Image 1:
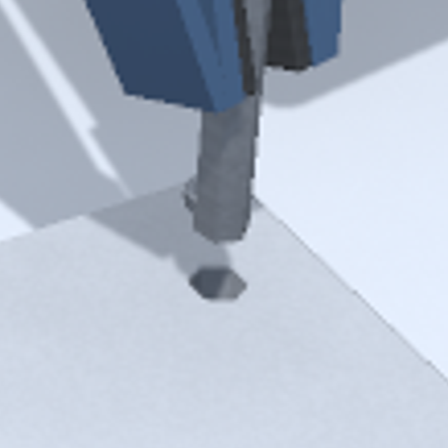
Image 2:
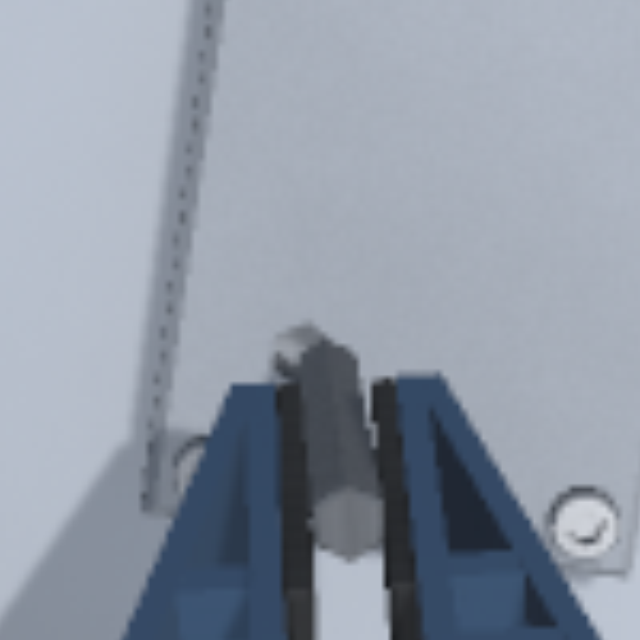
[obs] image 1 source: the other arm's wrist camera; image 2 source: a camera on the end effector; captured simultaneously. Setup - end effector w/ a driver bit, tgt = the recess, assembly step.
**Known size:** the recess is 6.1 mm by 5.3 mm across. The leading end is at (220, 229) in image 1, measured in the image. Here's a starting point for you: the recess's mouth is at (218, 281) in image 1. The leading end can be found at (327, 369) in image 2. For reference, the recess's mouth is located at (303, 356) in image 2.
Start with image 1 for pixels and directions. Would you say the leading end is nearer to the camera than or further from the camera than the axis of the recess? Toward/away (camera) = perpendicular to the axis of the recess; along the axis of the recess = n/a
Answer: Nearer

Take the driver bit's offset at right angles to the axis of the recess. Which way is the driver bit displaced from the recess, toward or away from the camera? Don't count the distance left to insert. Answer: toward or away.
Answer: toward

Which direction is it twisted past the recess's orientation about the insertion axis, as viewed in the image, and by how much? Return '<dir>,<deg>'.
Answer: counterclockwise,12

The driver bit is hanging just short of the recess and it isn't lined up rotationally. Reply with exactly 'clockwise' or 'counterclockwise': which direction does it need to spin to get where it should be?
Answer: clockwise

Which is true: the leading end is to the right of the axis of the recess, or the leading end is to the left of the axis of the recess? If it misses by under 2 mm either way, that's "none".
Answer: none

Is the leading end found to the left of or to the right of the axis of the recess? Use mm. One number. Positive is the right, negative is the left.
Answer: -0.2
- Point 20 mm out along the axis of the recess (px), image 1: (232, 120)
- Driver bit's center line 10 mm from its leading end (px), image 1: (228, 146)
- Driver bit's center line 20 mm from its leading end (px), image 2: (338, 448)
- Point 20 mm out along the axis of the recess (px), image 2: (311, 430)
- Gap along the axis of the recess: 8.5 mm
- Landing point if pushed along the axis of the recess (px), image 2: (323, 340)
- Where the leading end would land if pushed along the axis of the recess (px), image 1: (214, 296)
